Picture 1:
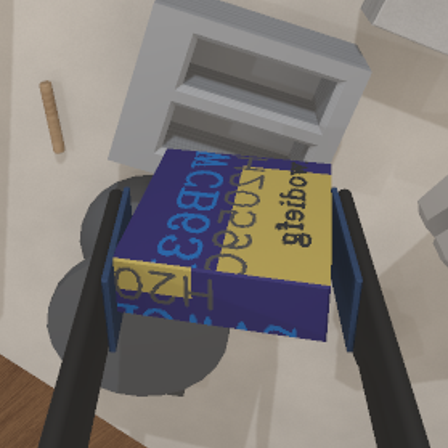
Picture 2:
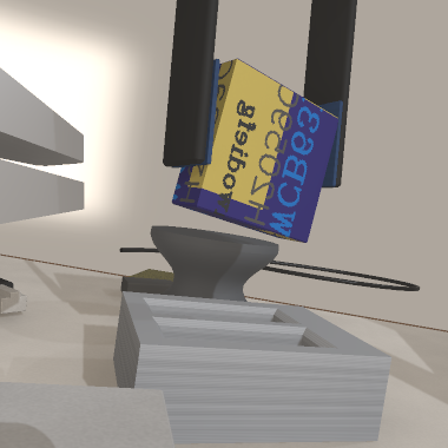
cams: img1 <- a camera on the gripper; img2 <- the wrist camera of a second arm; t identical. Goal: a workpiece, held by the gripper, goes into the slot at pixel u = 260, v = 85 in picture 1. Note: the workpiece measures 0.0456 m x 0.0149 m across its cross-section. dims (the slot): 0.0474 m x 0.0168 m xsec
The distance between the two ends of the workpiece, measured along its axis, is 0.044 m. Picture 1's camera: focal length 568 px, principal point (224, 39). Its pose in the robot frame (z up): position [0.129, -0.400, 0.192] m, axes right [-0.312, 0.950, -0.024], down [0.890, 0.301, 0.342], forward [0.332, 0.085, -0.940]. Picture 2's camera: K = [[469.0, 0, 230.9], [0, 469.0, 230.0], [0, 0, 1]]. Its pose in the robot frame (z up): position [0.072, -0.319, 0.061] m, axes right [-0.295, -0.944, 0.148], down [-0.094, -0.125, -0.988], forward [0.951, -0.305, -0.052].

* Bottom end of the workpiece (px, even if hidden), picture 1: (247, 178)
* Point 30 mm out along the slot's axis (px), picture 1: (263, 131)
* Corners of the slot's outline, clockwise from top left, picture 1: (197, 40), (338, 85), (319, 128), (182, 86)
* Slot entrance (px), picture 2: (243, 332)
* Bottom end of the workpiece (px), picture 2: (242, 224)
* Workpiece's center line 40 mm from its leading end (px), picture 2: (274, 106)
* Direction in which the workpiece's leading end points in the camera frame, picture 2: [-0.26, 0.96, -0.05]
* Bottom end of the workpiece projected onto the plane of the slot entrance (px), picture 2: (228, 318)
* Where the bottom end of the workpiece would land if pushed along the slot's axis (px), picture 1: (246, 124)
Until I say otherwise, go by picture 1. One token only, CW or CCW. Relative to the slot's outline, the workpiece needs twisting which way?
CW
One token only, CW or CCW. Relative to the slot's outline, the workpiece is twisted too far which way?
CCW
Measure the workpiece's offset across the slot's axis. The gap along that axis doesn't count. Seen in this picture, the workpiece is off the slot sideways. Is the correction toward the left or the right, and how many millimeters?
Toward the right, 5.2 mm
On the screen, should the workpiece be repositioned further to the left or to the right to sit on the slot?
It should be repositioned further to the right.
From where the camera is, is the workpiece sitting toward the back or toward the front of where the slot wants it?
back
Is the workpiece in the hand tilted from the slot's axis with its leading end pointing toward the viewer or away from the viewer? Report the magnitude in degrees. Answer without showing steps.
0 deg
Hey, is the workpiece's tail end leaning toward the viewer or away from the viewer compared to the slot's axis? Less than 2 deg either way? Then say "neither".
neither
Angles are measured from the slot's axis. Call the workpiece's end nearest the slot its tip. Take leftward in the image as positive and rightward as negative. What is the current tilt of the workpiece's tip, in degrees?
-9°
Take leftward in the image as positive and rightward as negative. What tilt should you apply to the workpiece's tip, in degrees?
9°
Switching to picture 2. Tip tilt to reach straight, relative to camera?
6° away from the camera.
